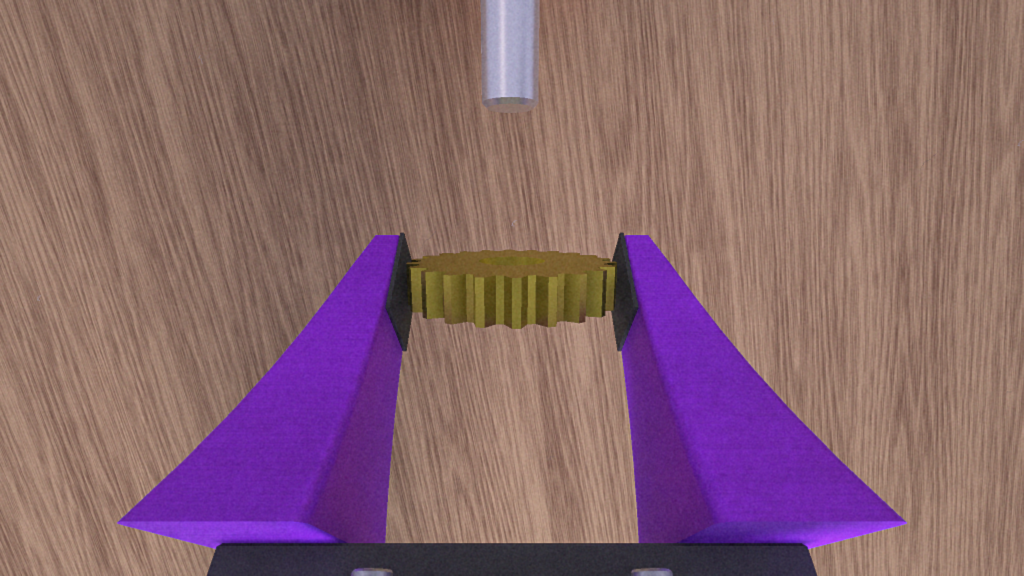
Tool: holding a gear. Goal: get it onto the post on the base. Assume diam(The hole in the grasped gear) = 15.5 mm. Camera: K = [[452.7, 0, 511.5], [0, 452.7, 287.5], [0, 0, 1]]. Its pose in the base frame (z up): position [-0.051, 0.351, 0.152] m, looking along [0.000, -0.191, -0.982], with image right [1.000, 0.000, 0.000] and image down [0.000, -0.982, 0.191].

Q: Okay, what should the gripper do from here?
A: It's lined up and straight, so slide it straight on.

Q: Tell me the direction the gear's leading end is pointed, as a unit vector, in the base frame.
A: [0.00, 1.00, 0.00]

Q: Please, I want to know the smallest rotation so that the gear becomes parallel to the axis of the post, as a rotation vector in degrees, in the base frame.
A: [0, 0, 0]
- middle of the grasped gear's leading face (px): [511, 260]
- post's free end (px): [510, 108]
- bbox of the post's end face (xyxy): [487, 103, 533, 112]
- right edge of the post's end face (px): [533, 108]
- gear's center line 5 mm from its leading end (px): [511, 281]
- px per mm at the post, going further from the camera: 0.9
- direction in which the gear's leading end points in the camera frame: [0.00, -0.98, -0.19]
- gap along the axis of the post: 33.6 mm
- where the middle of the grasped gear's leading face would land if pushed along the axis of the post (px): [511, 108]
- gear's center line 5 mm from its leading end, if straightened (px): [511, 281]
